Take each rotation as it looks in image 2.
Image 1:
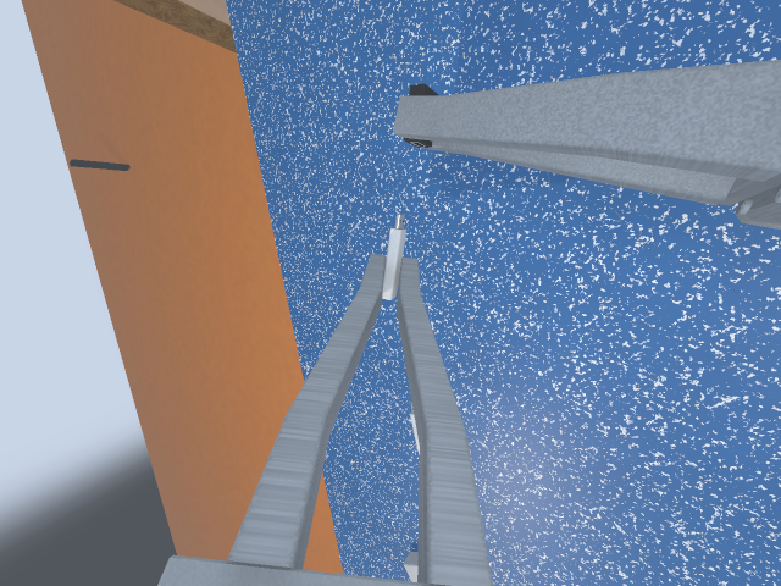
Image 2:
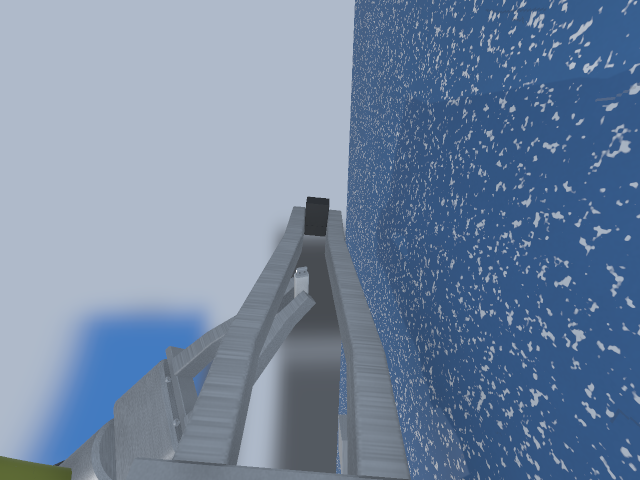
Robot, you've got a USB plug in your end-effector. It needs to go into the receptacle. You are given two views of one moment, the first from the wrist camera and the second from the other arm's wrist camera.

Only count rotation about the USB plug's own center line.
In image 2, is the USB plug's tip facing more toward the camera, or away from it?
Toward
